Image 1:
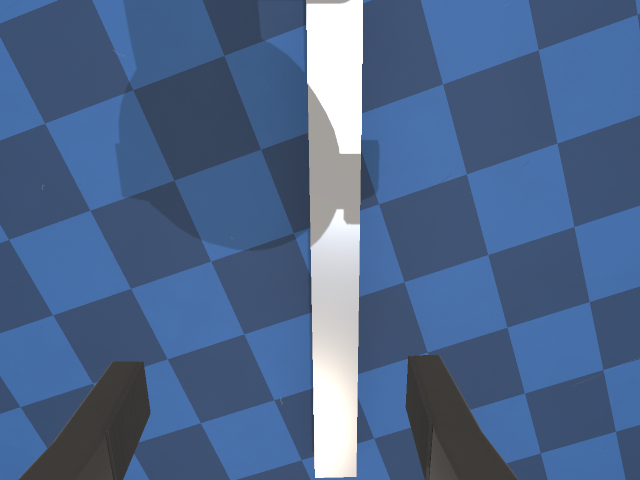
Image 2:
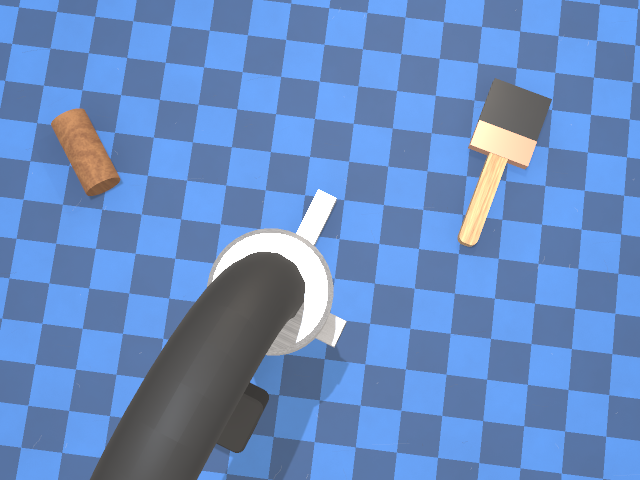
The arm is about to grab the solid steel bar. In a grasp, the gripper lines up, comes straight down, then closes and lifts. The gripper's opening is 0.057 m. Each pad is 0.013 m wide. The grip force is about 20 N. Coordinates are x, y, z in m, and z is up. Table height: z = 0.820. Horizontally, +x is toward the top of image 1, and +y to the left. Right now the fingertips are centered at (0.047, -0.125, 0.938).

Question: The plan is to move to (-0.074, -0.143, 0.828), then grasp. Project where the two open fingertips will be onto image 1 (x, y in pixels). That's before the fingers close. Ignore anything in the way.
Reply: (273, 464) and (391, 462)

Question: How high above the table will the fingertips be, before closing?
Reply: 0.008 m

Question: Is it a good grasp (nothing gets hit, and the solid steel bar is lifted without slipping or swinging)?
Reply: No
